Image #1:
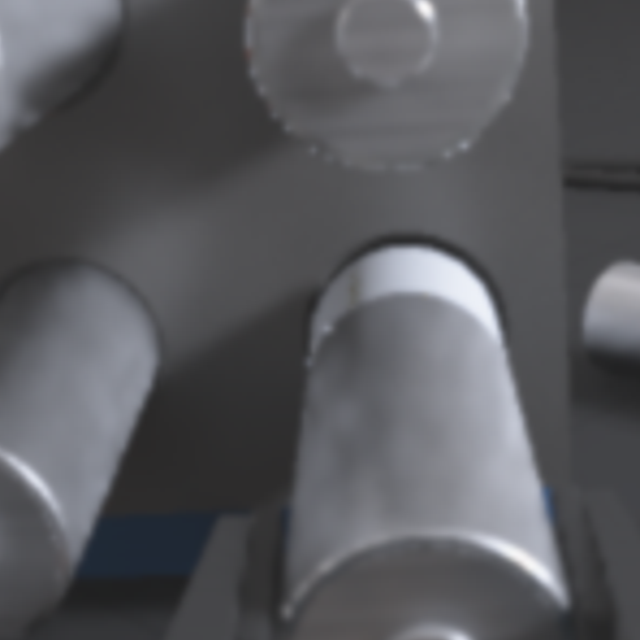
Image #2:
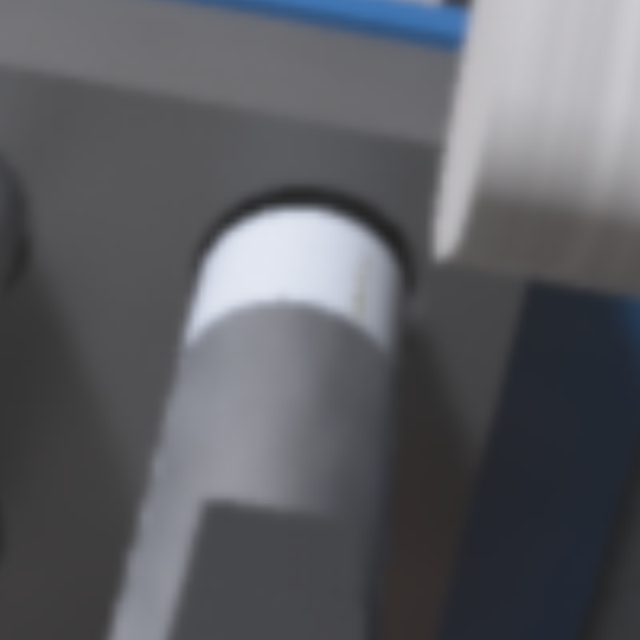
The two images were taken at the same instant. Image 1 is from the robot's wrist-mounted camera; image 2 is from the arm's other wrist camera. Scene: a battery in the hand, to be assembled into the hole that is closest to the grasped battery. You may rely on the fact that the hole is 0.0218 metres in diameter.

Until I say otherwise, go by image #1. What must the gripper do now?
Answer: It's lined up and straight, so slide it straight in.
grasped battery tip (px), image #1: (405, 334)
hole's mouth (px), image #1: (405, 331)
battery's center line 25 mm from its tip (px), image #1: (410, 418)
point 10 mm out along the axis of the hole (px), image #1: (408, 361)
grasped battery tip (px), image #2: (303, 300)
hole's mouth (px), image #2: (308, 289)
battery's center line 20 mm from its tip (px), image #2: (284, 412)
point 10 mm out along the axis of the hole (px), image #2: (299, 342)
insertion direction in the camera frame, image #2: [0.05, -0.48, 0.88]
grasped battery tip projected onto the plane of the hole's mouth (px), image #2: (304, 290)
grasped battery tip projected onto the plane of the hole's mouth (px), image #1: (404, 329)
